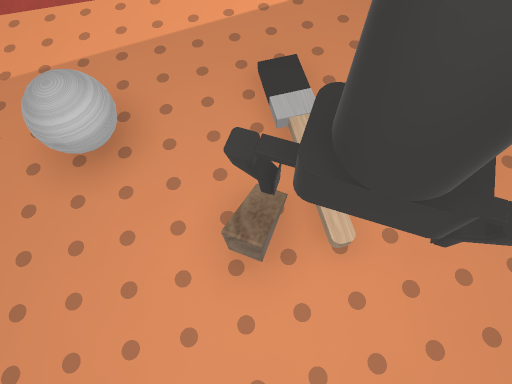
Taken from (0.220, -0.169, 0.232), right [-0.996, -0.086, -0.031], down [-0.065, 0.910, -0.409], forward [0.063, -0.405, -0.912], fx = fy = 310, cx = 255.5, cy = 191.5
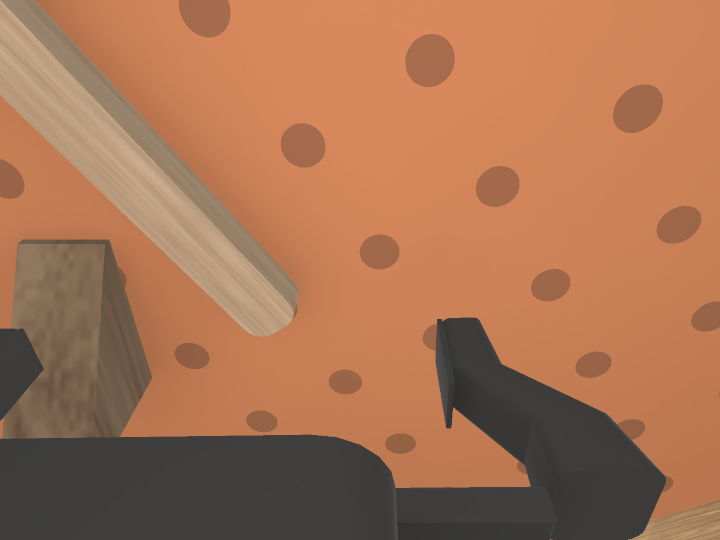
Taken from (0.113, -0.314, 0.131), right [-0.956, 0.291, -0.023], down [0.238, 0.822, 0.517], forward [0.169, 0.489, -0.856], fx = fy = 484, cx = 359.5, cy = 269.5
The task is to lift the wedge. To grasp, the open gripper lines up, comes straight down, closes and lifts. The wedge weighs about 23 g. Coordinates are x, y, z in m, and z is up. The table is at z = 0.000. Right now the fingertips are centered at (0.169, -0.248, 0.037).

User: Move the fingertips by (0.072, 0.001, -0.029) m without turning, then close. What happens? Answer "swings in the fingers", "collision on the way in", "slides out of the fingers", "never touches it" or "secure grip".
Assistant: secure grip
